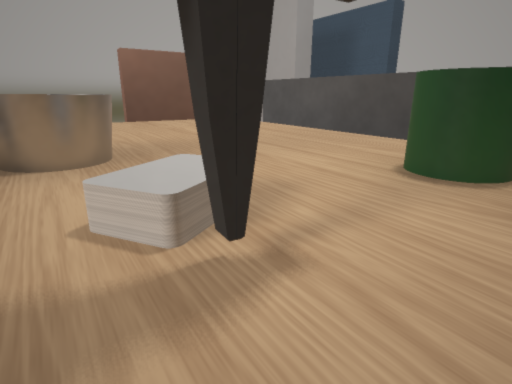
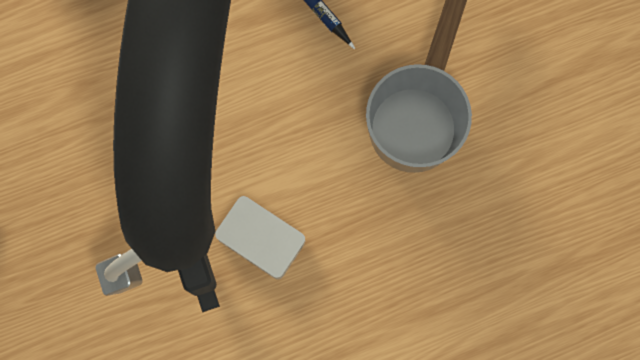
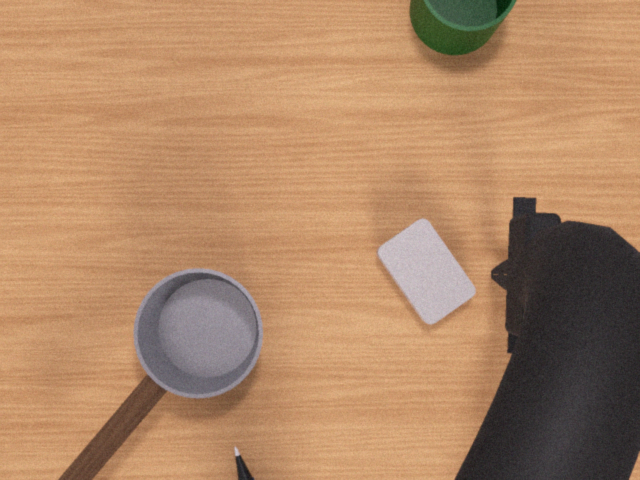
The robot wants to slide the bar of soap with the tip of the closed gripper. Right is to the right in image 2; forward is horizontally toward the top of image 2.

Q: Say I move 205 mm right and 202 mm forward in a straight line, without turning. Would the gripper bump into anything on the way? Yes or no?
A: Yes
